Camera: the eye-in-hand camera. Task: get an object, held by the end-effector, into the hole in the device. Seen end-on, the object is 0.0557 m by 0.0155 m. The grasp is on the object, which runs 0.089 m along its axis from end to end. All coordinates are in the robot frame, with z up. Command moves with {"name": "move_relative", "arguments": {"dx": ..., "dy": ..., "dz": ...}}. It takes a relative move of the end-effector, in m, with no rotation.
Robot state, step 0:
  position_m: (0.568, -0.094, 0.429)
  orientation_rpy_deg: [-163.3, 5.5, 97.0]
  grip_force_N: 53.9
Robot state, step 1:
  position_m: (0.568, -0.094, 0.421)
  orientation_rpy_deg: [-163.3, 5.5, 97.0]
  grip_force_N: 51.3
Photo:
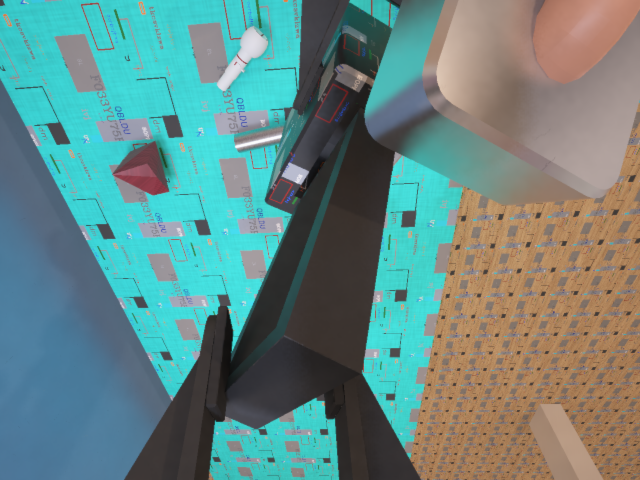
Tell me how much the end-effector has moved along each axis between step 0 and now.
(0.000, 0.000, -0.008)
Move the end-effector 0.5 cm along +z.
{"name": "move_relative", "arguments": {"dx": 0.000, "dy": 0.000, "dz": 0.005}}
